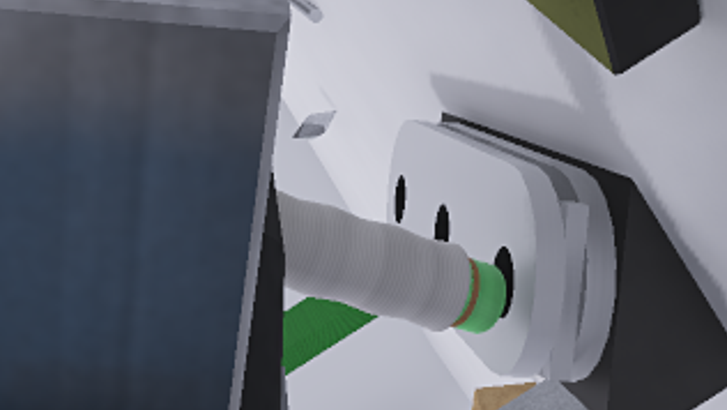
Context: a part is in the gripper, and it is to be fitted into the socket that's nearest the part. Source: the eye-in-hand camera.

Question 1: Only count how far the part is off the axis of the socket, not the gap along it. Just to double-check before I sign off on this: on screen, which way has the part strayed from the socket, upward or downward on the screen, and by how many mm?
Downward, 2.7 mm
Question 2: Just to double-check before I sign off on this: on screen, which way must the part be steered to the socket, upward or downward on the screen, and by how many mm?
Upward, 2.7 mm
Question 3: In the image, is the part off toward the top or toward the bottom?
Bottom
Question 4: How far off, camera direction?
5.6 mm too close to the camera.
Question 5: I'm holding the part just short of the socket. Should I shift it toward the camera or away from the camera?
I should shift it away from the camera.
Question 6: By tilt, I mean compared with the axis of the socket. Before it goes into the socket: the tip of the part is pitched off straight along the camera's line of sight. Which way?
Away from the lens
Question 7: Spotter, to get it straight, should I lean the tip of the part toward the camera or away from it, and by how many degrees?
Toward the camera, 17.1°
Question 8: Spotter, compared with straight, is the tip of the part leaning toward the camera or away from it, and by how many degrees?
Away from the camera, 17.1°
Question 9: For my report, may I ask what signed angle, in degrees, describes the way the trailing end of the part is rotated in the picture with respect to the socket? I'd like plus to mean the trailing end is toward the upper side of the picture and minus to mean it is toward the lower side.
+10.3°
